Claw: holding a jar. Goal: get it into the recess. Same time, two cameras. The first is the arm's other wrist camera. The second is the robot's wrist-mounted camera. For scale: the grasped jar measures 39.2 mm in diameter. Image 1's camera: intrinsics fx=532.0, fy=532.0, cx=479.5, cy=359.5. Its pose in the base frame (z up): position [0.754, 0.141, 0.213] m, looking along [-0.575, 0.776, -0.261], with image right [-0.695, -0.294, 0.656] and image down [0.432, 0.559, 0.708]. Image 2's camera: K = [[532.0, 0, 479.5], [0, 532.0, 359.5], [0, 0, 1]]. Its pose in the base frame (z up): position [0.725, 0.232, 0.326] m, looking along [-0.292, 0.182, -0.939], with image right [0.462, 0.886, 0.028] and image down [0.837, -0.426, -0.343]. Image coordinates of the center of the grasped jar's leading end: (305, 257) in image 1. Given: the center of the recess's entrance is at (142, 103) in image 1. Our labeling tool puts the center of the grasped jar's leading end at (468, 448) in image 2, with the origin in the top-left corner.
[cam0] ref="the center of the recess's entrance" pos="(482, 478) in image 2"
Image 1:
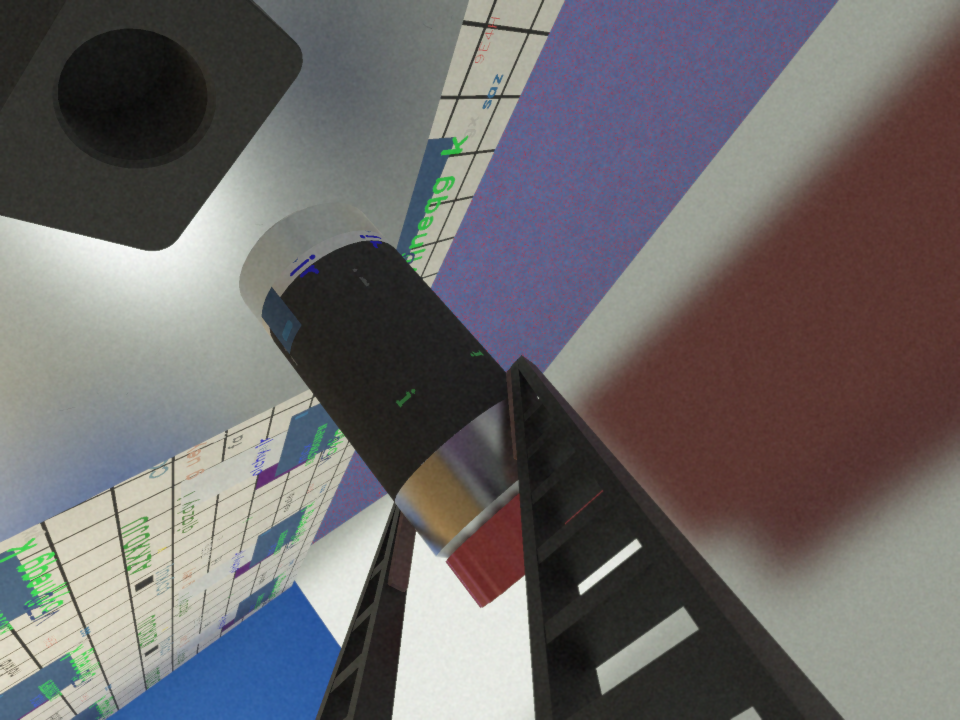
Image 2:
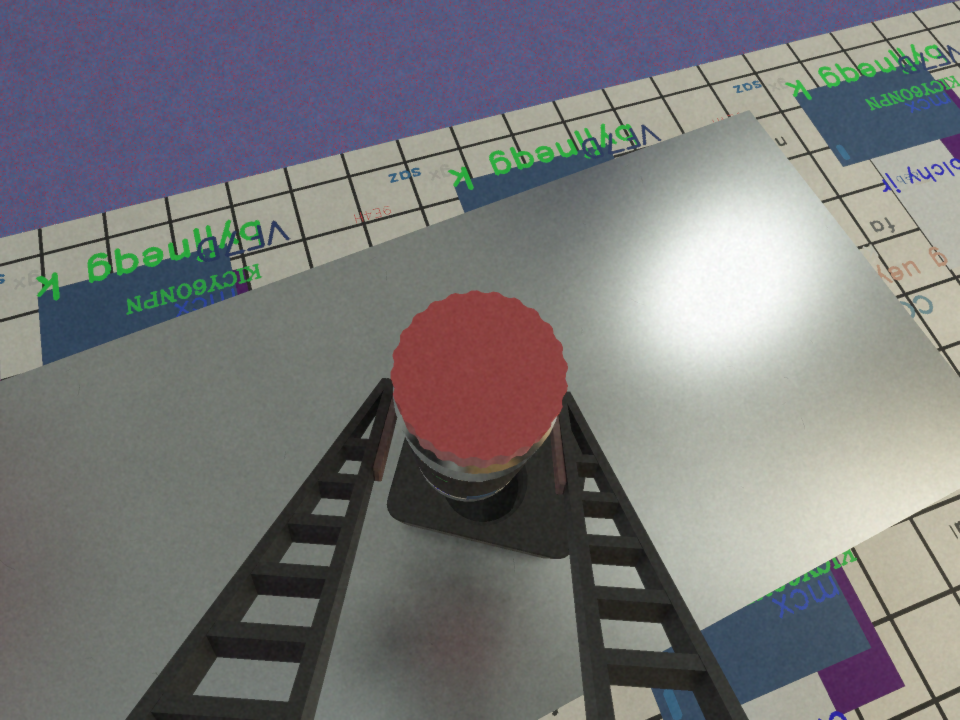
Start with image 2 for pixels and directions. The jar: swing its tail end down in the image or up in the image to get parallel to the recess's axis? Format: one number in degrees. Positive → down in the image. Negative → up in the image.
-1
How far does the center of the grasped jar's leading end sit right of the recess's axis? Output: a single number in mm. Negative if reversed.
-8.2
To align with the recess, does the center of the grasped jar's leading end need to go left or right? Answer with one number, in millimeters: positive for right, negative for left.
8.2
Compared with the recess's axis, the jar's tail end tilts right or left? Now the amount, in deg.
1 degree right
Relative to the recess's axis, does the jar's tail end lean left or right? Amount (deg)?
1 degree right
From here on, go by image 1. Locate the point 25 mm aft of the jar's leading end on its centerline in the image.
(358, 322)
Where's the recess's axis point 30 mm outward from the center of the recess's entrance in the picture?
(191, 161)
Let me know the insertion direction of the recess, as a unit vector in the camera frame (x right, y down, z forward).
[-0.66, -0.71, 0.26]
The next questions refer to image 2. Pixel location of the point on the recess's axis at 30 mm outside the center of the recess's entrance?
(484, 470)
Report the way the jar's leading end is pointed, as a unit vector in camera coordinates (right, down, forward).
[-0.05, 0.33, 0.94]
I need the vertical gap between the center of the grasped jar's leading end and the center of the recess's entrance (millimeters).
83.9
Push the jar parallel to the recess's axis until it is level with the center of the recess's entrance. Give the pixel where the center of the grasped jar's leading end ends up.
(467, 478)
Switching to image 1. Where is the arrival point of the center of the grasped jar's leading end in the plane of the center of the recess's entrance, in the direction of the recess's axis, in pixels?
(151, 80)
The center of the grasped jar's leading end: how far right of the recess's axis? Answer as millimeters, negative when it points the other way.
6.9
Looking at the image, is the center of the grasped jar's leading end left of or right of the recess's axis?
right
